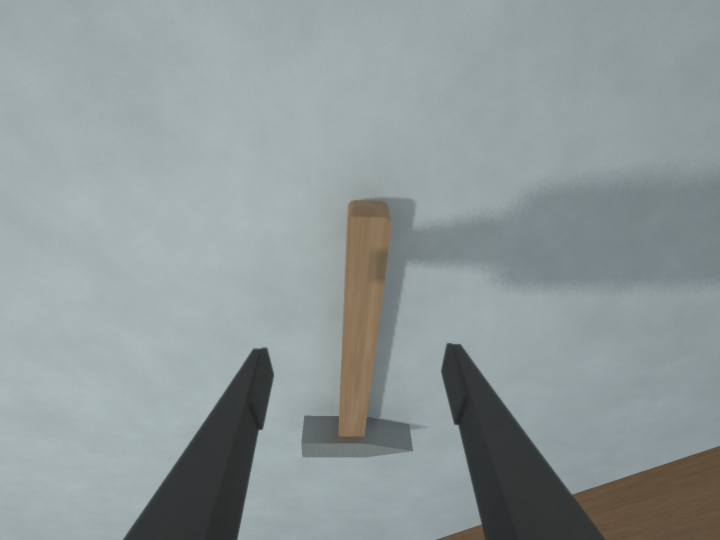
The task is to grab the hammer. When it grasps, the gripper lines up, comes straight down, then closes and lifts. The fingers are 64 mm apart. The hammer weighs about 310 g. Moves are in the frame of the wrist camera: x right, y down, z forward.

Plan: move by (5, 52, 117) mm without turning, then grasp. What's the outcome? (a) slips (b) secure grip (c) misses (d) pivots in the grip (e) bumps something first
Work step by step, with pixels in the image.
Open fingertips: (320, 391) and (410, 389)
Their height above the table: 10 mm
Way in: clear.
The fingers overlap it by 7 mm from their tips.
Width at the pads: 22 mm
Once gripped, the pads press on it head-on.
Weight: about 310 g
Center of mass: (348, 427), 48 mm horizontally from the middle of where it's gripped
The pads can hold that.
Answer: b

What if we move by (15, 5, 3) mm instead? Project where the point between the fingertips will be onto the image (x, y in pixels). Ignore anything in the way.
(397, 370)

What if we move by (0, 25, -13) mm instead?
(357, 445)

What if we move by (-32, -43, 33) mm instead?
(289, 248)

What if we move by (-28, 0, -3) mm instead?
(280, 361)
